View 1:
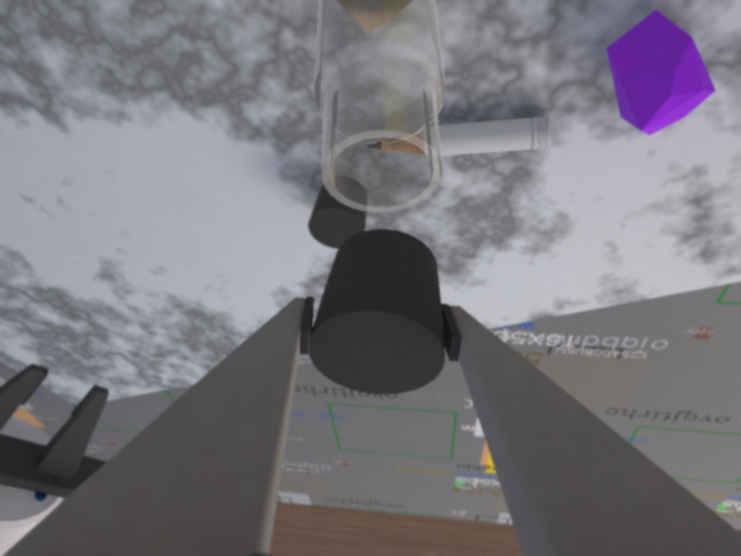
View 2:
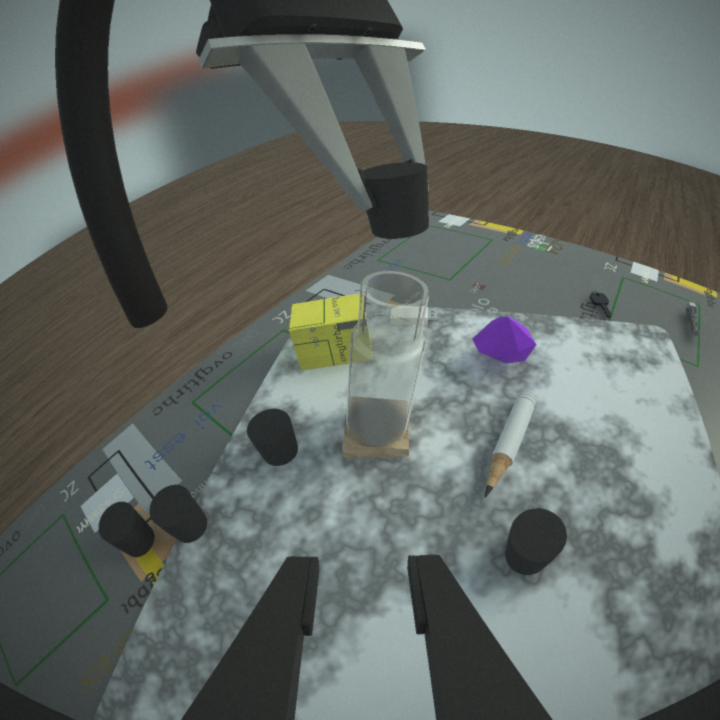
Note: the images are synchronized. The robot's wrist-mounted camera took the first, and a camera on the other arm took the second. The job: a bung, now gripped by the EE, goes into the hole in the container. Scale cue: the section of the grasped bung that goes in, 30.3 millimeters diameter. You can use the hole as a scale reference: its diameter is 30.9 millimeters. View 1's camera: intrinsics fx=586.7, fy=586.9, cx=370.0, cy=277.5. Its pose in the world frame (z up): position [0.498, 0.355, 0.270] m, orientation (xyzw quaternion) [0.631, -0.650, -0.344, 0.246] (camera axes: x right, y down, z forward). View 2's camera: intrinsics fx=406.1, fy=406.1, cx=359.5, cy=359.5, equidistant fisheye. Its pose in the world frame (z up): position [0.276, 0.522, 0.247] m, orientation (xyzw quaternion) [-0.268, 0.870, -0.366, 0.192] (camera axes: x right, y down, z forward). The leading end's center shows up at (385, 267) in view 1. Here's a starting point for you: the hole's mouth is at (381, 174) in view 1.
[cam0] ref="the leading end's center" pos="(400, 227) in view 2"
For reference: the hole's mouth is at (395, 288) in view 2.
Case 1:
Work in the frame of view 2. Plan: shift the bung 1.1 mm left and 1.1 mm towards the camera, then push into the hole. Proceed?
Not yet. That move goes the wrong way. Tilt the bung's rear end 14 deg right and 2 deg towards the camera, pivoting on its leading end. Shift the bung 1.1 mm right and 1.1 mm towards the camera. Then guide it straight in.
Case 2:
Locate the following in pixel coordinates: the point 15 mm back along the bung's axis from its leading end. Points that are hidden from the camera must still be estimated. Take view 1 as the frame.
(380, 310)
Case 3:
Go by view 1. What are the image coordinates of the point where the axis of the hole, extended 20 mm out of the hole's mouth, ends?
(383, 228)
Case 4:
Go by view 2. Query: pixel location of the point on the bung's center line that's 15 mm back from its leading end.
(396, 198)
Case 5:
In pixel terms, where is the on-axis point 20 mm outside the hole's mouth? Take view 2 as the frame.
(399, 254)
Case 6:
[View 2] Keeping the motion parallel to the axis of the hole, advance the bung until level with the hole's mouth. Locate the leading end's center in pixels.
(393, 286)
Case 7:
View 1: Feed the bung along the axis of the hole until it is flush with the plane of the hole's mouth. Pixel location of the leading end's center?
(382, 171)
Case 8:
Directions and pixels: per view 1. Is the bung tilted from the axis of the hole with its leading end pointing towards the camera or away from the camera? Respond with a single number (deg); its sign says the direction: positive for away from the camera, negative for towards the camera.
13
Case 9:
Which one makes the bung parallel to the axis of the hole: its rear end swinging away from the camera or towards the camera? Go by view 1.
away
